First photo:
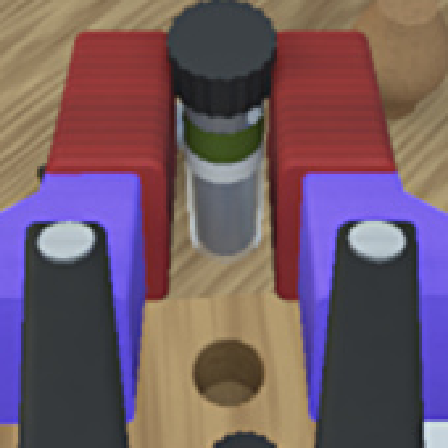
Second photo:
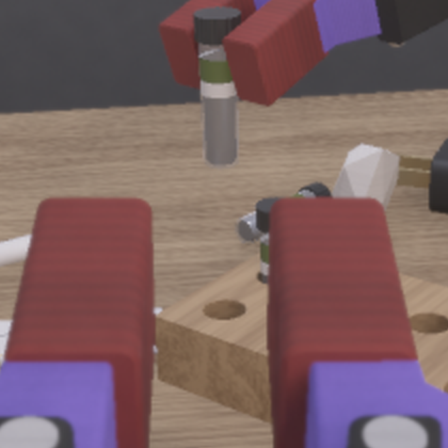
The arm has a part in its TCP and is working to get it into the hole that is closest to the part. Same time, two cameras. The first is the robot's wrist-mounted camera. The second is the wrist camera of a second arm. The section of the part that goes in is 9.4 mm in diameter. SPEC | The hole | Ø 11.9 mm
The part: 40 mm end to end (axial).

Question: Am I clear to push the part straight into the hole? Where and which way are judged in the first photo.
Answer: Yes. It's lined up and straight, so push it straight in.
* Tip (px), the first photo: [226, 235]
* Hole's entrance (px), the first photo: [228, 371]
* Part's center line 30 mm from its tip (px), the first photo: [223, 94]
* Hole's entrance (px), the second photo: [224, 309]
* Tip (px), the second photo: [221, 163]
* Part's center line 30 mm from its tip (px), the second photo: [218, 50]
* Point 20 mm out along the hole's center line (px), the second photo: [222, 243]
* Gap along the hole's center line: 43.0 mm
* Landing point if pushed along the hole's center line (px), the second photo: [226, 309]
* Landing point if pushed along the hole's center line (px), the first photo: [226, 373]
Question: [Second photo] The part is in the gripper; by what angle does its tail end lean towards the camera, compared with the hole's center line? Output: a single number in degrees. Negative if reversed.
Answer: +0.6
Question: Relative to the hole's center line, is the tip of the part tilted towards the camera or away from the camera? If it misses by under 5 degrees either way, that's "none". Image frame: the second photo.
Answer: none
